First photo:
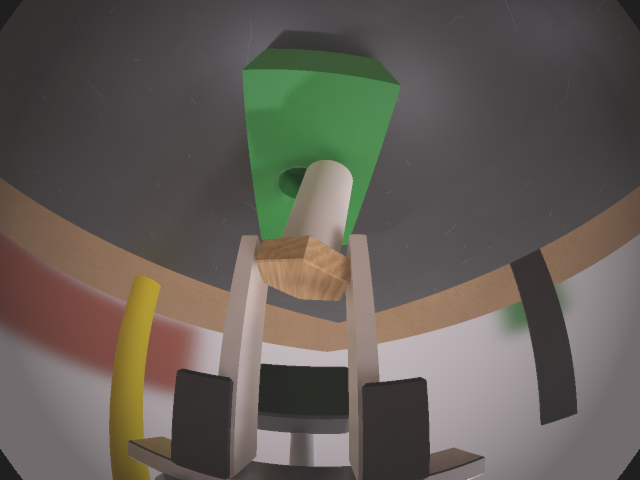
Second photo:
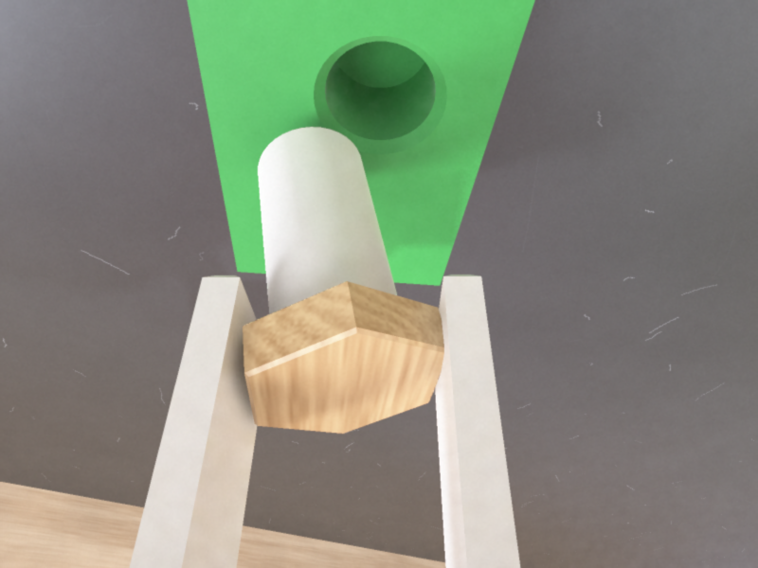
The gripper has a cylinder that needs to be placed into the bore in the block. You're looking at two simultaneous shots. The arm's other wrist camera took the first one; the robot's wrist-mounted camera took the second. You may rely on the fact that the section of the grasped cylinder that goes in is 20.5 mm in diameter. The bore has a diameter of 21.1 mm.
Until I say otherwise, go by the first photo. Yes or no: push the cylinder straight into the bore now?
No. Tilt the cylinder's back end 11° to the right, pivoting on its tip. Move the cylinder 14 mm to the left and 12 mm further from the camera. Then guide it straight in.
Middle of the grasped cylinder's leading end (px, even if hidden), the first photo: [329, 176]
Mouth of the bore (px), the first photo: [299, 187]
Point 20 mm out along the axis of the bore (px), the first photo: [296, 219]
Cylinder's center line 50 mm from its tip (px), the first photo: [301, 282]
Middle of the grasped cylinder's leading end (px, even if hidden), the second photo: [309, 164]
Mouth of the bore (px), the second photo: [380, 101]
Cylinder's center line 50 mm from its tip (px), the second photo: [348, 388]
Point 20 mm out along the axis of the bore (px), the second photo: [379, 172]
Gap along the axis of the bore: 5 mm
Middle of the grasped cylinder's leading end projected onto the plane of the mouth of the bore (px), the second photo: [312, 148]
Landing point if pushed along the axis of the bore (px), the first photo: [329, 168]

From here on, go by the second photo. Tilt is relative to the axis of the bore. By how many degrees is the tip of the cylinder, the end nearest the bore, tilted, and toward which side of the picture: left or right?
11° to the left
